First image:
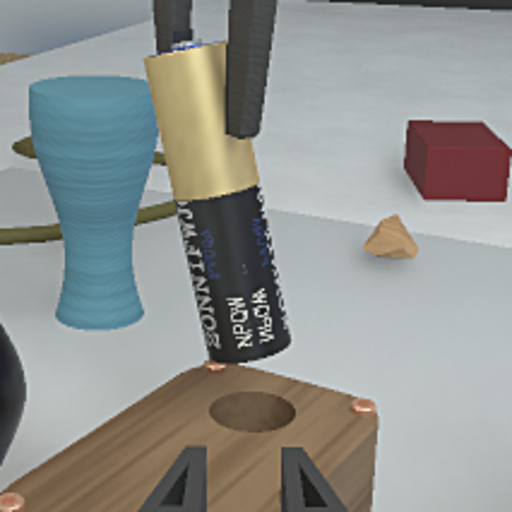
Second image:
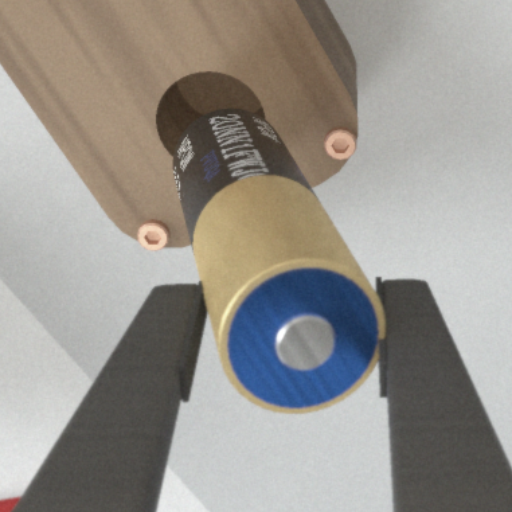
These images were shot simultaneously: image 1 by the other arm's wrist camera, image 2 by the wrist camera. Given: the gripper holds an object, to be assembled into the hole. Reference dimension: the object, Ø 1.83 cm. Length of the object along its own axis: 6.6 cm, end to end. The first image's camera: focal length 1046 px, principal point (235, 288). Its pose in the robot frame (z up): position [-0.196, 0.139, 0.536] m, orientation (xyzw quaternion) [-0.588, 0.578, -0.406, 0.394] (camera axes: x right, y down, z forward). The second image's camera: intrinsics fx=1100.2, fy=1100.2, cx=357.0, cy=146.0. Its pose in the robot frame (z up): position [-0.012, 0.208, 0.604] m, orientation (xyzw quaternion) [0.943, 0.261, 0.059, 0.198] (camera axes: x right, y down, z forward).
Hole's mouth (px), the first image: (252, 411)
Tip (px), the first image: (250, 350)
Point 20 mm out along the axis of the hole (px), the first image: (255, 326)
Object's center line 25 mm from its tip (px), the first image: (227, 238)
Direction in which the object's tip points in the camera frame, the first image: [0.20, 0.95, 0.23]
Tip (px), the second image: (229, 162)
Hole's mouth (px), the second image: (210, 123)
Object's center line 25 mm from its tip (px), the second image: (251, 214)
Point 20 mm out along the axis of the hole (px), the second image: (196, 172)
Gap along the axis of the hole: 12 mm
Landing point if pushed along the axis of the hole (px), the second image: (236, 132)
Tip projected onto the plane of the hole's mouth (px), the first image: (248, 401)
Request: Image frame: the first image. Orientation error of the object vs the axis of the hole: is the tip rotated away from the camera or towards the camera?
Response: Towards
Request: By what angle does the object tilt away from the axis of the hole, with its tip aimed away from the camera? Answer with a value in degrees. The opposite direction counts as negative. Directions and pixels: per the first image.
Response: -7
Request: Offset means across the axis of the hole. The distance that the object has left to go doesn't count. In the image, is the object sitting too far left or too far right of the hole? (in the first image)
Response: Left
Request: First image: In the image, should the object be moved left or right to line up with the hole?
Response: Right
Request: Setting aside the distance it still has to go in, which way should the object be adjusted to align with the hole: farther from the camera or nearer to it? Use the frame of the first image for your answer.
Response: Nearer
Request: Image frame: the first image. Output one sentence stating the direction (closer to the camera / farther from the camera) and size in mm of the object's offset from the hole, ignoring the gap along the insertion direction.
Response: The object is 5 mm farther from the camera.
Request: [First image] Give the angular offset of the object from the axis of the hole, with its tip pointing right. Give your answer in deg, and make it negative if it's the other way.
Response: 13
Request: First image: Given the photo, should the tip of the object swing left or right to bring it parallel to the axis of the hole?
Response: Left
